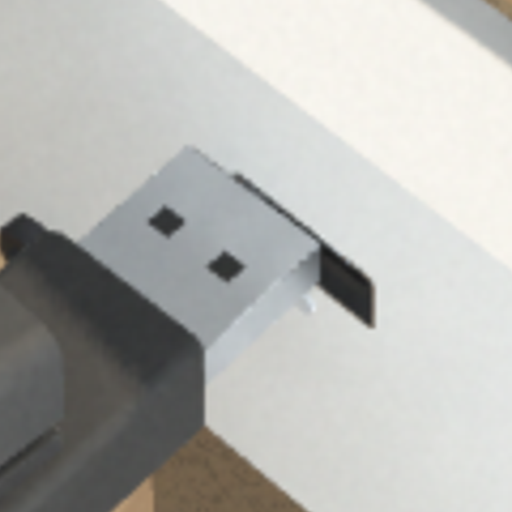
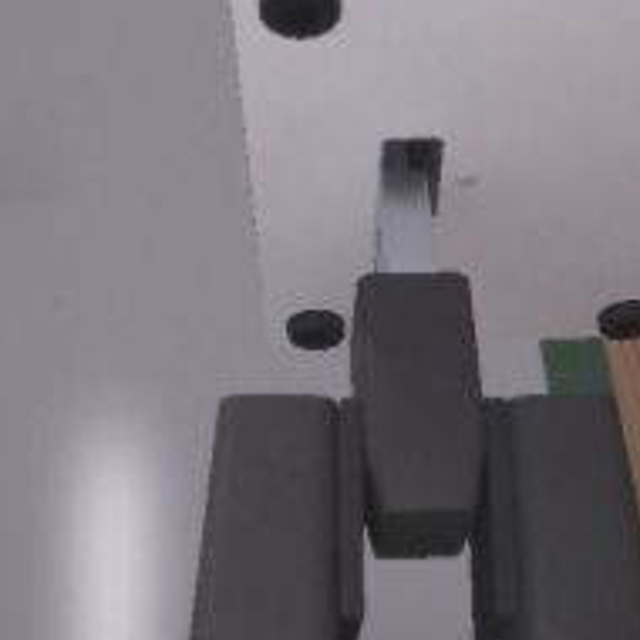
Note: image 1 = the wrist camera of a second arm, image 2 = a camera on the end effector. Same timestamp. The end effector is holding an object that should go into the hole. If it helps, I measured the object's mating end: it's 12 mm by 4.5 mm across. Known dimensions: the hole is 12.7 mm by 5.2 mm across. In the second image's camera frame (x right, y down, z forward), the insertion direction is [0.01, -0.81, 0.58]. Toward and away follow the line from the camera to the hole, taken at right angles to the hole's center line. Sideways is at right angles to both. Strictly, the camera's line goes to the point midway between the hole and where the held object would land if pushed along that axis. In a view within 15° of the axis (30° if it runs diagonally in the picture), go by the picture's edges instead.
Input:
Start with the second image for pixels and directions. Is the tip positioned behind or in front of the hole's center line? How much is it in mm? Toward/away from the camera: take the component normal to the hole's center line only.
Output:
behind, 4 mm
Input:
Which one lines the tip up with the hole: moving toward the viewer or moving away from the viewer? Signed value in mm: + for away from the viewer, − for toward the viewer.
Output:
-4
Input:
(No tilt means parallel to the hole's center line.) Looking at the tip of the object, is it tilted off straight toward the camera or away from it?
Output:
Away
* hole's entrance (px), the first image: (303, 249)
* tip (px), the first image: (255, 210)
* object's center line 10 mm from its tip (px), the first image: (151, 304)
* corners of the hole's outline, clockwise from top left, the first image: (235, 172), (372, 280), (372, 327), (237, 220)
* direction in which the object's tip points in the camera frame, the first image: [0.67, -0.59, 0.45]
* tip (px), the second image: (398, 207)
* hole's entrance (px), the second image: (409, 179)
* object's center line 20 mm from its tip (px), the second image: (412, 389)
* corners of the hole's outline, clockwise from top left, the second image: (383, 140), (441, 138), (433, 216), (381, 217)
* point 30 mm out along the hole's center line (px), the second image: (427, 477)
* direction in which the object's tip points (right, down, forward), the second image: [-0.01, -0.78, 0.62]
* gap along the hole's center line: 0 mm
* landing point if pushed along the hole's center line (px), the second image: (397, 203)
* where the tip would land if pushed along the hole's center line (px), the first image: (260, 206)
